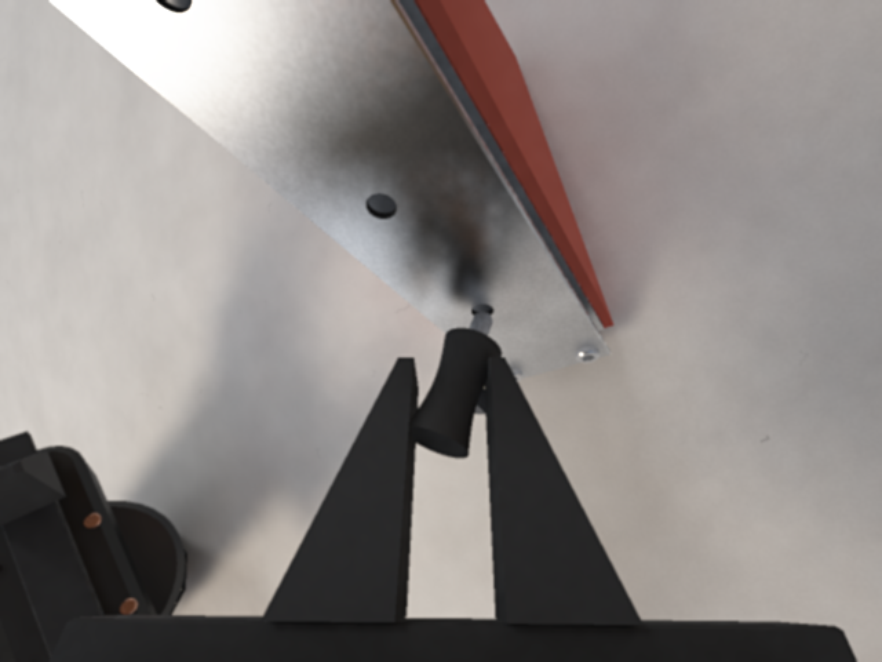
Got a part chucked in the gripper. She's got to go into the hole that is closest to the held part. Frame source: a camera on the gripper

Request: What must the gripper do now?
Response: Swing the part's back end 20° right, pivoting on its tip. Shift the part 1.2 mm toward the camera. Then guide it straight in.
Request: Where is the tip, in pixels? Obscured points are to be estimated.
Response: (484, 316)
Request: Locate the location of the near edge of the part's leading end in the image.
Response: (484, 311)
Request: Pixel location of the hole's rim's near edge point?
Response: (482, 304)
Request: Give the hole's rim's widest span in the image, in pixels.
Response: 23 px
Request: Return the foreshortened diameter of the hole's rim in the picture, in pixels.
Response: 14 px
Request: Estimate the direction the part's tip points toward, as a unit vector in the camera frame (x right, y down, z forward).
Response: [0.34, -0.78, 0.52]
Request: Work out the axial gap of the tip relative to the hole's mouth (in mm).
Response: 0.8 mm
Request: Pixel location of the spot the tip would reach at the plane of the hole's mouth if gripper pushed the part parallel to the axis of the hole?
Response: (484, 314)
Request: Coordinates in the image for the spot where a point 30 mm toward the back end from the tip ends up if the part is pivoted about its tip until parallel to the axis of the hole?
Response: (491, 433)
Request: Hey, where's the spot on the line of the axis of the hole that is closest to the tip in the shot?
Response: (482, 313)
